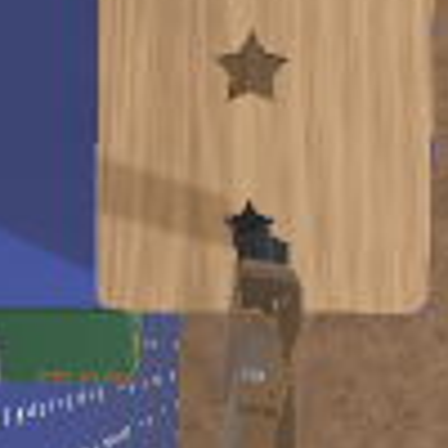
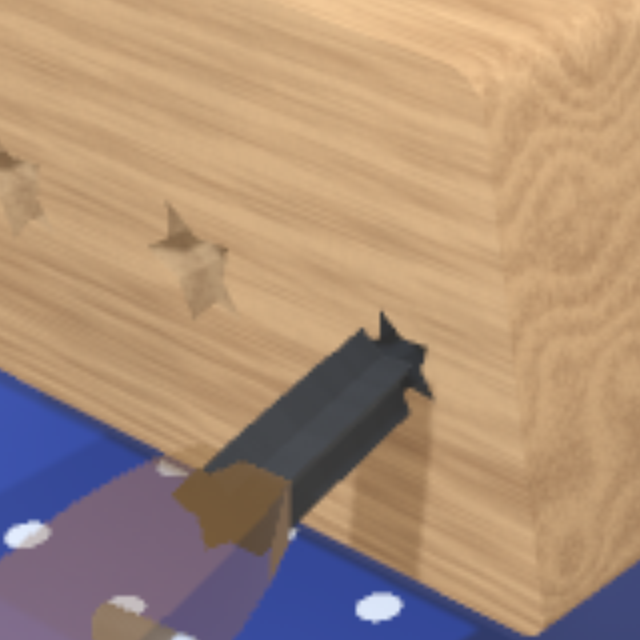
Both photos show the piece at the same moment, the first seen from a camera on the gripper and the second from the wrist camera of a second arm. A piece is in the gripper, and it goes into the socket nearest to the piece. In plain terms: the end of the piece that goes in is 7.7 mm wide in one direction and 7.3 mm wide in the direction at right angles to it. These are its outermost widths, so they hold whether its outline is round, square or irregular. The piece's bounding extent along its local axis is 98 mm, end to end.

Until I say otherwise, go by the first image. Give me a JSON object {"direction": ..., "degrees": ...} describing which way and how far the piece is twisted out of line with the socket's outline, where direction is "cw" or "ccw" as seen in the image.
{"direction": "cw", "degrees": 11}
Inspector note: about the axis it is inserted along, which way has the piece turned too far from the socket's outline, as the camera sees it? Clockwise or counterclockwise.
clockwise
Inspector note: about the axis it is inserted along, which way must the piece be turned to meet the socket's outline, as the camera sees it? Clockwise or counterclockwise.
counterclockwise
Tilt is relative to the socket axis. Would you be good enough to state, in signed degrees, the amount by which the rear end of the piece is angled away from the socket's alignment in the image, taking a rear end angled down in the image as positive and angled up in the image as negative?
+15°
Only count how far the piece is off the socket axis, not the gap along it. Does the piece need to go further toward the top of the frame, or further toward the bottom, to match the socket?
Further toward the top
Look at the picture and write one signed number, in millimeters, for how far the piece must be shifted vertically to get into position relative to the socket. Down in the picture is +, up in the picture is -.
-2.4 mm
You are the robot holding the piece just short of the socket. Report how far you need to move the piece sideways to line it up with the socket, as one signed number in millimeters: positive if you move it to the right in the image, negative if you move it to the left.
-1.9 mm
